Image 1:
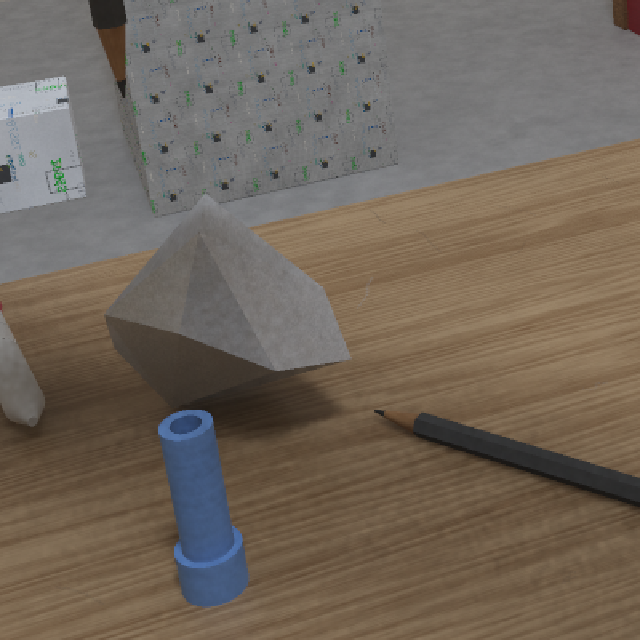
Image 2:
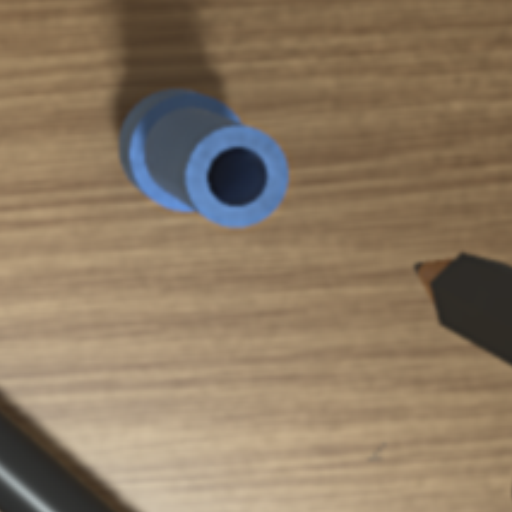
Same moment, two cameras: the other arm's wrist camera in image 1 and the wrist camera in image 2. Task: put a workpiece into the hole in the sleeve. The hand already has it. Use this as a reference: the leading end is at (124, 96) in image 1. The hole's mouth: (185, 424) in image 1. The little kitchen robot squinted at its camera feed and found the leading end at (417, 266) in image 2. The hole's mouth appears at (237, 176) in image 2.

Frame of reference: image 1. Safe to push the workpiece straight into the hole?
Yes. It's lined up and straight, so guide it straight in.

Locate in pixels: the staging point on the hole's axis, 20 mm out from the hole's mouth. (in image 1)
(172, 353)

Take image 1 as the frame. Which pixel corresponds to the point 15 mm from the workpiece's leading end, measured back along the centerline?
(112, 32)

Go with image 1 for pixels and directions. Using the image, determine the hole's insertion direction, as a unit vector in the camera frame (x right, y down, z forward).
[0.09, 0.93, 0.35]

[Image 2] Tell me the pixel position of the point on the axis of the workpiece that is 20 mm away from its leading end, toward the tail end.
(482, 299)

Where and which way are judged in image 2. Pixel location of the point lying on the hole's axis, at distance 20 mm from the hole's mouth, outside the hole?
(269, 192)

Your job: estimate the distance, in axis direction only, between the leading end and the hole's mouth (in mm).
86.0 mm

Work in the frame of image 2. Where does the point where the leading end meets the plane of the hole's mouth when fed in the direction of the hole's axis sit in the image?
(238, 176)

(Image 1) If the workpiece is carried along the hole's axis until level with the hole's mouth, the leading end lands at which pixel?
(186, 424)

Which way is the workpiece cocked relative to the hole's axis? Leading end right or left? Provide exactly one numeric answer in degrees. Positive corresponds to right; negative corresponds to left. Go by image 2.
0.1

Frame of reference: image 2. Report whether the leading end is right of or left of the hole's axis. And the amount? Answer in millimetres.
right, 0.1 mm
